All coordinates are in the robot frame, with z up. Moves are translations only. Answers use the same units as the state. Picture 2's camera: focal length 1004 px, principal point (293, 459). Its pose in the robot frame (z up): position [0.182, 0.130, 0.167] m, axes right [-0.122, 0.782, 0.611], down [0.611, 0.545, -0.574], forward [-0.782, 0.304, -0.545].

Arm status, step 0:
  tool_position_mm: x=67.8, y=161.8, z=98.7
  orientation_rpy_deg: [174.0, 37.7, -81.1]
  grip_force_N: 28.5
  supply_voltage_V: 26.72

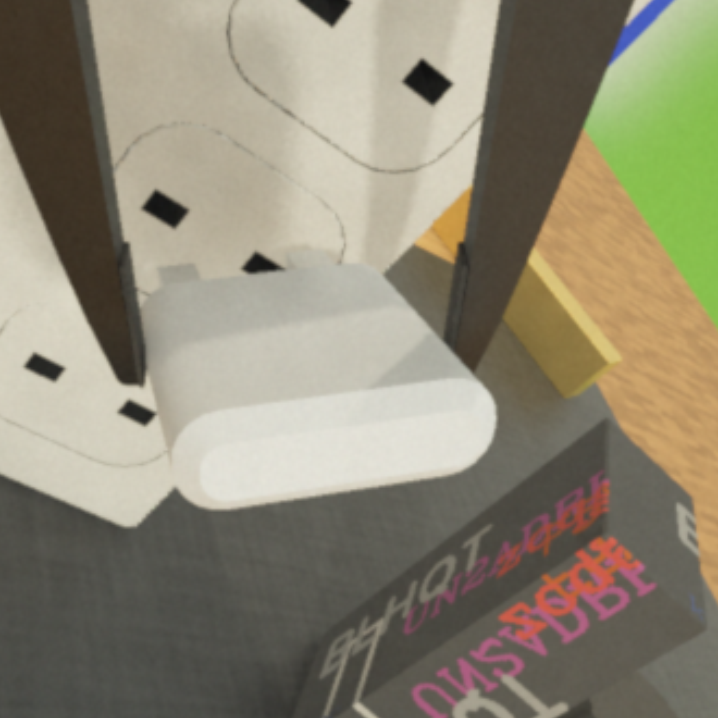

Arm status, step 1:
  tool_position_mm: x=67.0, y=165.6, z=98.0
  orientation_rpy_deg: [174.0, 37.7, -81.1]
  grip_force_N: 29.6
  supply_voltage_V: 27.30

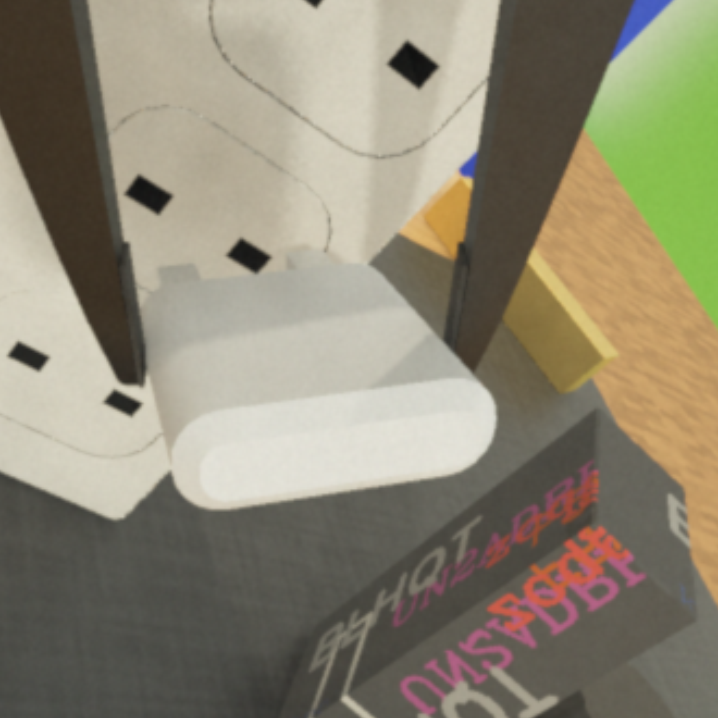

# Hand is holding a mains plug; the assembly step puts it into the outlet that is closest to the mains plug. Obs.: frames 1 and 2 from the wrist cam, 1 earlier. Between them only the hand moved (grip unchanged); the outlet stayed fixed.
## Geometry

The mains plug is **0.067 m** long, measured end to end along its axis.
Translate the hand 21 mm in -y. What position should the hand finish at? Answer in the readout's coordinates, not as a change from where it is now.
x=67.0, y=144.6, z=98.0
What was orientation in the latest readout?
[174.0, 37.7, -81.1]
